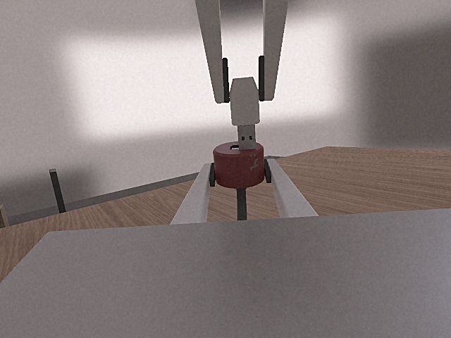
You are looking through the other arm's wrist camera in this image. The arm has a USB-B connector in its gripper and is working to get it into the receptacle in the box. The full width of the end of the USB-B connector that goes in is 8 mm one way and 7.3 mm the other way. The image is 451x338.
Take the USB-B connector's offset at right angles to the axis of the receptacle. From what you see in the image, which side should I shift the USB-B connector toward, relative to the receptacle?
The left
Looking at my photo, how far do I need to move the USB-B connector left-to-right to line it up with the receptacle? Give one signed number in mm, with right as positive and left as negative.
-4.3 mm
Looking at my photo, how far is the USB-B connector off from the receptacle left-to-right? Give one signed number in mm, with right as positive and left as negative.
+4.3 mm
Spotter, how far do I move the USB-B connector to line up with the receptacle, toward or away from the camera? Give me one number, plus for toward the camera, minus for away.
-3.6 mm
